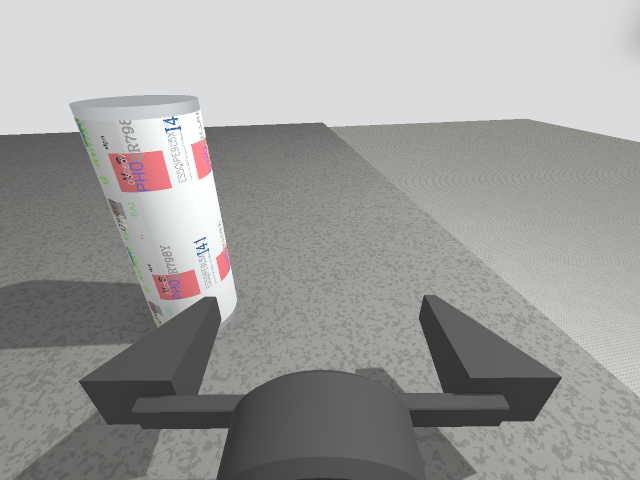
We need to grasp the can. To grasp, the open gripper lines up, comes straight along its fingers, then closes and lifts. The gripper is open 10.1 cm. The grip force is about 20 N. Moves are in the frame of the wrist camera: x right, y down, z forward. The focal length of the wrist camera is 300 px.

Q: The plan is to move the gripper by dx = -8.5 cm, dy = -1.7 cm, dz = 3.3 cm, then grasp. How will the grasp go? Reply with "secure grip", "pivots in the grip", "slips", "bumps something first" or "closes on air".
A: secure grip

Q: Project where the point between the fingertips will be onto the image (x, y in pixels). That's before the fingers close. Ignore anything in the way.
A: (180, 267)

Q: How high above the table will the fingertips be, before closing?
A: 4.2 cm

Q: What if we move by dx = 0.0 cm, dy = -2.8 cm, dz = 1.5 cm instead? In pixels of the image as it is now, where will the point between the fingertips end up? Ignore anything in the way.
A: (320, 249)

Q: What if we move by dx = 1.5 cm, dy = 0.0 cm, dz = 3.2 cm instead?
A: (344, 295)

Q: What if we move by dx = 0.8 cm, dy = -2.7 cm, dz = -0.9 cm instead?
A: (336, 253)

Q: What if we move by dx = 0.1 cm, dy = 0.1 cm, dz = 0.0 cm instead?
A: (321, 308)

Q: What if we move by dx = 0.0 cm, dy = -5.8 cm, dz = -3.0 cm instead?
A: (320, 179)

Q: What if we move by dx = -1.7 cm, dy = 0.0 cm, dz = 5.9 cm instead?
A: (295, 288)

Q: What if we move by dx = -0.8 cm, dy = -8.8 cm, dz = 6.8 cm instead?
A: (308, 165)
